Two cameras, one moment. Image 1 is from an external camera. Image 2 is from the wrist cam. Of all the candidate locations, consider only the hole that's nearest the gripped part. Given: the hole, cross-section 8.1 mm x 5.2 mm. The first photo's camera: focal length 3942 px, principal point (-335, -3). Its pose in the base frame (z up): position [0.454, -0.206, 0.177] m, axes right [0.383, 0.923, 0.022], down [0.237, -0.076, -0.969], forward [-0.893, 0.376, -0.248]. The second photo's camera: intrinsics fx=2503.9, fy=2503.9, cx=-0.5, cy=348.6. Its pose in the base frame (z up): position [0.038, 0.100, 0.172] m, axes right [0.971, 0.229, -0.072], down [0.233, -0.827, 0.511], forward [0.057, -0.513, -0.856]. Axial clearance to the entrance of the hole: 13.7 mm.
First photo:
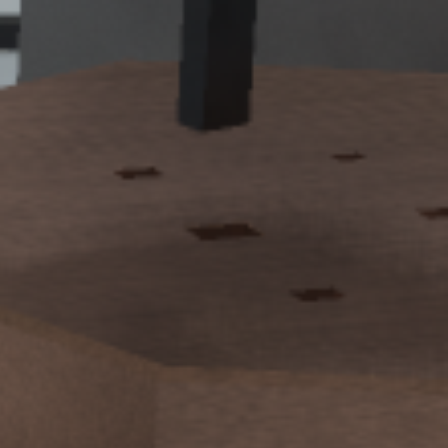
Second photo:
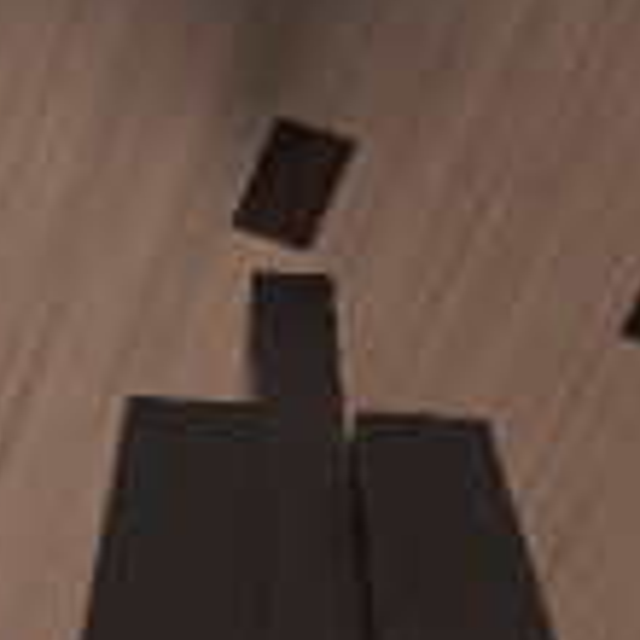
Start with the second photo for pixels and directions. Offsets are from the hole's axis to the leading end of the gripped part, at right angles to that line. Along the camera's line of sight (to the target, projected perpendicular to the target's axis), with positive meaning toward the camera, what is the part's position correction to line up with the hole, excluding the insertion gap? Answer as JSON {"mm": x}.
{"mm": 2}
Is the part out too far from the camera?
Yes
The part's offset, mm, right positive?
-1 mm
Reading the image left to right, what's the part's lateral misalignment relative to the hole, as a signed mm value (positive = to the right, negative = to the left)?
-1 mm
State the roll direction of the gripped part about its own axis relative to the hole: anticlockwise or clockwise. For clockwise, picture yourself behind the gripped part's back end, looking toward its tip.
Anticlockwise
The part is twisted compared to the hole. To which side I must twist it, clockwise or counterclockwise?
Clockwise
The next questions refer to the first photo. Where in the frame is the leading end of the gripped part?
(213, 123)
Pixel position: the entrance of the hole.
(224, 231)
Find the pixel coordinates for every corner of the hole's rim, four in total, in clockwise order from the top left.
(184, 227), (245, 222), (264, 234), (202, 240)
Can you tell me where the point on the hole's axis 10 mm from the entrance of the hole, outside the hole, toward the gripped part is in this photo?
(228, 151)
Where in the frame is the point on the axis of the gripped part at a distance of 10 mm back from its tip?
(217, 43)
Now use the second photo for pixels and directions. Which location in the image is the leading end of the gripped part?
(286, 329)
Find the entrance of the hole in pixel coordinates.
(293, 185)
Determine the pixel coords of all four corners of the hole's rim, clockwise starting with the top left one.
(277, 116), (357, 142), (308, 253), (230, 227)
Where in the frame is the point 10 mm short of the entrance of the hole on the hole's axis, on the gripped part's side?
(298, 264)
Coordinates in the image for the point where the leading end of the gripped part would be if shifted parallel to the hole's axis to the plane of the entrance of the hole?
(280, 218)
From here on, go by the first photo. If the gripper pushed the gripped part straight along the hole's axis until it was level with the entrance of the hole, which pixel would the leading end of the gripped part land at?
(206, 232)
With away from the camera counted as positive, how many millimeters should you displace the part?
1 mm
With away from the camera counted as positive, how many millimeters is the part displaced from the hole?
-1 mm
